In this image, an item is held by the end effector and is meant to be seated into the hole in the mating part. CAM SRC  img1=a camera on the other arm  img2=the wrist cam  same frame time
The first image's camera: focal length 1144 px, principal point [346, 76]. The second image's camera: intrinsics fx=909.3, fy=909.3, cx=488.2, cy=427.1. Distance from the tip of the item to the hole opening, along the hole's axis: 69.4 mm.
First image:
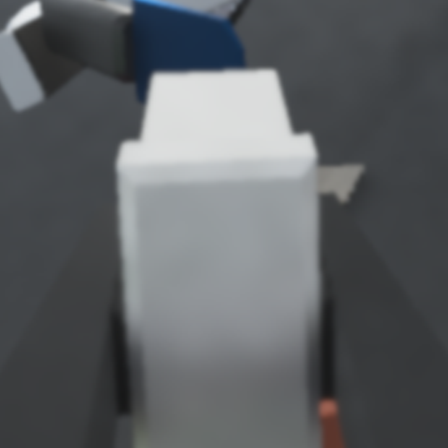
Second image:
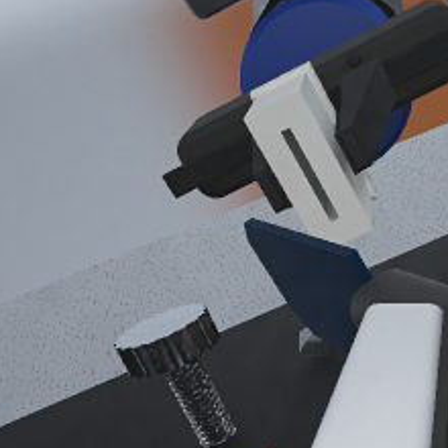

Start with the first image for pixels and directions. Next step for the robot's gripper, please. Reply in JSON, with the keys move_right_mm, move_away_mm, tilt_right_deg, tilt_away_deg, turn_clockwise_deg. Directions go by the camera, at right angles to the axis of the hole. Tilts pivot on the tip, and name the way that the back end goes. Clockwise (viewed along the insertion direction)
{"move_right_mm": -5.6, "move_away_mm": -0.3, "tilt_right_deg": 25, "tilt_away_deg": -1, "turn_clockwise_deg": 1}
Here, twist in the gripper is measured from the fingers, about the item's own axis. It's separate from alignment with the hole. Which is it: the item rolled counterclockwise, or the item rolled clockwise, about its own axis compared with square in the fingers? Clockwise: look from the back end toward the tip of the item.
Counterclockwise
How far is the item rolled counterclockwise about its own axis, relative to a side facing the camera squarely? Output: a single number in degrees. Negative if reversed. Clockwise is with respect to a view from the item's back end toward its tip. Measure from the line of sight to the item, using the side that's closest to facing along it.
-24
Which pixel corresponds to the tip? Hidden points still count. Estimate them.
[244, 86]
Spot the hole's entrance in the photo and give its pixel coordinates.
[219, 211]
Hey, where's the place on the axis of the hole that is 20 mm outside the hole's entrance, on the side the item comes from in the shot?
[218, 166]
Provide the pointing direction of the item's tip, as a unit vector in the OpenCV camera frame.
[0.53, 0.15, -0.83]
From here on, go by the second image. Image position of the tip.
[270, 272]
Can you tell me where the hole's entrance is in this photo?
[310, 175]
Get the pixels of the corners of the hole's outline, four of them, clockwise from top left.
[280, 132], [289, 127], [339, 217], [330, 222]
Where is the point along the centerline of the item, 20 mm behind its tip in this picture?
[307, 288]
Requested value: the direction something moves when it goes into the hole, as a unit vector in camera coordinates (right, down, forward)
[-0.13, -0.47, 0.87]
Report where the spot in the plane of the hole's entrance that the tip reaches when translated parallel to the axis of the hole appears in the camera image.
[291, 185]
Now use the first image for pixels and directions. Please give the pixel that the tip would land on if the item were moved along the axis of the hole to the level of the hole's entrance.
[261, 210]
